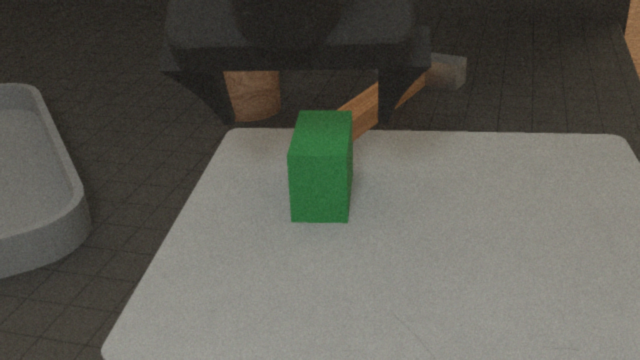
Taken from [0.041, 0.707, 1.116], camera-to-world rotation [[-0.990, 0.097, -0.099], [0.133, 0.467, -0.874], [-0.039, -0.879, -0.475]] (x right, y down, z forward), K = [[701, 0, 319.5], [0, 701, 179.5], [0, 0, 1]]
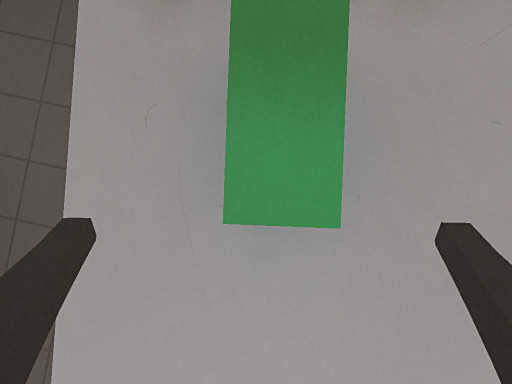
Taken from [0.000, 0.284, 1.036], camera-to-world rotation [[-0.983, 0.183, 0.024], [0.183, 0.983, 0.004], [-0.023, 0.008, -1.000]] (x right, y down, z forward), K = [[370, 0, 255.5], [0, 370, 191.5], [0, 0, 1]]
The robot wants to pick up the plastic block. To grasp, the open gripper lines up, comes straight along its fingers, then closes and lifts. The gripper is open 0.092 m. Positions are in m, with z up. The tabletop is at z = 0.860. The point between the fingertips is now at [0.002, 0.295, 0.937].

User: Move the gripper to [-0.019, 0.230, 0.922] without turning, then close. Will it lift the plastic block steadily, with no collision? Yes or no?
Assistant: No

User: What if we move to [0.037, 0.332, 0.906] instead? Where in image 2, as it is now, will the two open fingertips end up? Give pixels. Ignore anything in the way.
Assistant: [55, 339] and [314, 344]

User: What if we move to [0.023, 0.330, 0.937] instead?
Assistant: [41, 368] and [381, 376]

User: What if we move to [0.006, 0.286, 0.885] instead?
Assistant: [136, 194] and [362, 197]
